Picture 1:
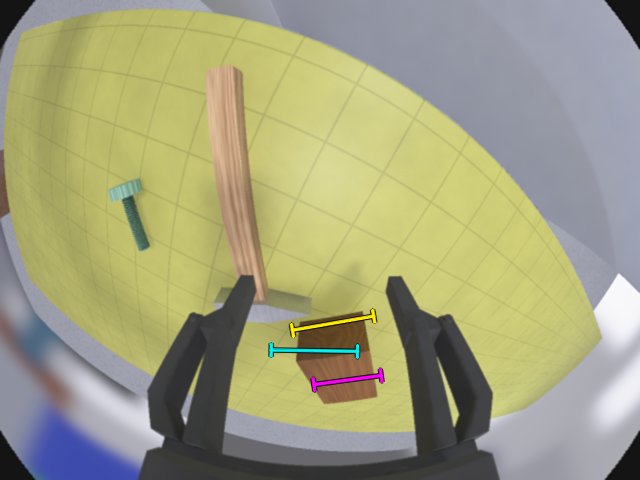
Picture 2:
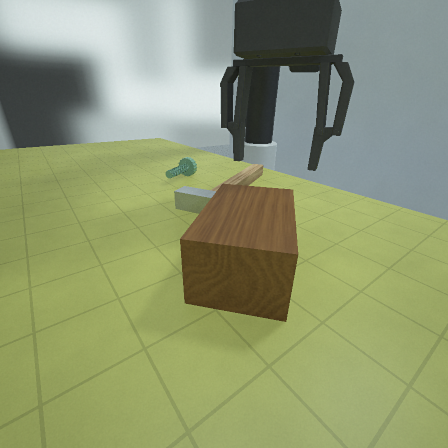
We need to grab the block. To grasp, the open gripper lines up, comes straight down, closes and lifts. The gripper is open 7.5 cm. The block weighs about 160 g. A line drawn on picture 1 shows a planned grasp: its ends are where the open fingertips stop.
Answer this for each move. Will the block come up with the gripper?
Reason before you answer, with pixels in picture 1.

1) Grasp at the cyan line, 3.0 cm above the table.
Open fingertips: (271, 350) and (357, 351)
Way in: a finger hits the block at (367, 367).
Answer: No.
